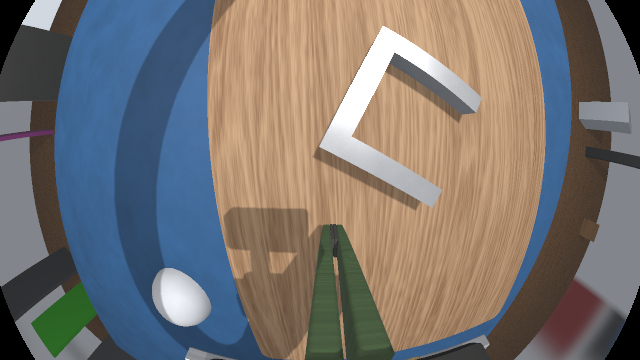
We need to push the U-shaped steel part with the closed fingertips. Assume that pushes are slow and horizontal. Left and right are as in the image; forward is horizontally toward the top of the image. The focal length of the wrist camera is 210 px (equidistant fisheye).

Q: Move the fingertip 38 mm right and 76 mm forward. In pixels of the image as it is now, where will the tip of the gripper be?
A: (391, 120)

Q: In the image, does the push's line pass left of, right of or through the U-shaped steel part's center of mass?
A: Through it

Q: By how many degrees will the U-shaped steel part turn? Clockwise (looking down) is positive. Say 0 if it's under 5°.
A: 0
